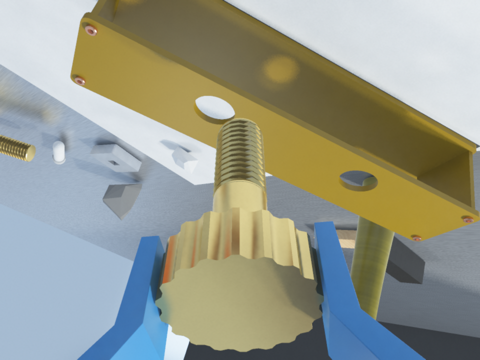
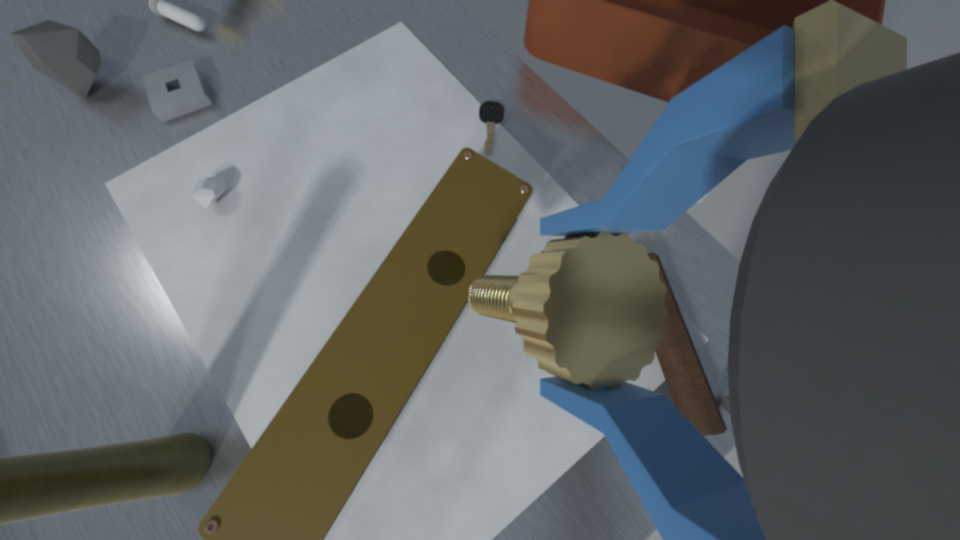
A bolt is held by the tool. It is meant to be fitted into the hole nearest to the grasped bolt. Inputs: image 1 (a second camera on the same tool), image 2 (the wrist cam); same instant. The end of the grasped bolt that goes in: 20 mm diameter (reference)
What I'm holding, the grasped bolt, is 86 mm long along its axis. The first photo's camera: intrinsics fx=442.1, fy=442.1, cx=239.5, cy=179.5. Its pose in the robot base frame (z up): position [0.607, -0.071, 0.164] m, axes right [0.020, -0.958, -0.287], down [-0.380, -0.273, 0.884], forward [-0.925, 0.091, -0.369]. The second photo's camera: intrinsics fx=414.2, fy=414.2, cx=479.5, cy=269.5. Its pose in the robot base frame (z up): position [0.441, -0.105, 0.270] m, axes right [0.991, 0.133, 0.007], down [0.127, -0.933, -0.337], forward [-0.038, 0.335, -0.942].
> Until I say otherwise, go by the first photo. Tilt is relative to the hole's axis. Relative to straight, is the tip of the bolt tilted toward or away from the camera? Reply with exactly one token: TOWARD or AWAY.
AWAY
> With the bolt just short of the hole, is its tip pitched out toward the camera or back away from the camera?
Back away from the camera
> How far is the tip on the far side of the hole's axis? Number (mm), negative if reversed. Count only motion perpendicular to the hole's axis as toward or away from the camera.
-23
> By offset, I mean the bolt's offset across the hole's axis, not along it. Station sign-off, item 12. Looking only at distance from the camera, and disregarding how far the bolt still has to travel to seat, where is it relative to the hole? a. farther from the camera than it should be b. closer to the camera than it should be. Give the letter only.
b
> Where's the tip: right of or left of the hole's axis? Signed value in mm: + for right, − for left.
15
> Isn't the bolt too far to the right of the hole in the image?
Yes
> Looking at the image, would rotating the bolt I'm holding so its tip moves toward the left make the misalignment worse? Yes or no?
Yes
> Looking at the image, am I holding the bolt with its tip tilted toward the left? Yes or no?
Yes
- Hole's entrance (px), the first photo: [214, 110]
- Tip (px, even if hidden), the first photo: [239, 136]
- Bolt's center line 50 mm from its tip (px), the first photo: [239, 219]
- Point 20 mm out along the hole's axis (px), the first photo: [203, 142]
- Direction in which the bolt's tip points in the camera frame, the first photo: [0.00, -0.65, 0.76]
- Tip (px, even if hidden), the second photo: [485, 295]
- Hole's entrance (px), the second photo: [446, 266]
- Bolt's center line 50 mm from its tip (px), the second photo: [543, 302]
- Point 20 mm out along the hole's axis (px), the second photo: [449, 256]
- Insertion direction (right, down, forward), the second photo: [-0.14, 0.26, 0.96]
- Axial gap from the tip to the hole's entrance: 26 mm
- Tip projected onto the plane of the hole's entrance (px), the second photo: [478, 304]
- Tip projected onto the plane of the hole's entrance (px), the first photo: [252, 91]
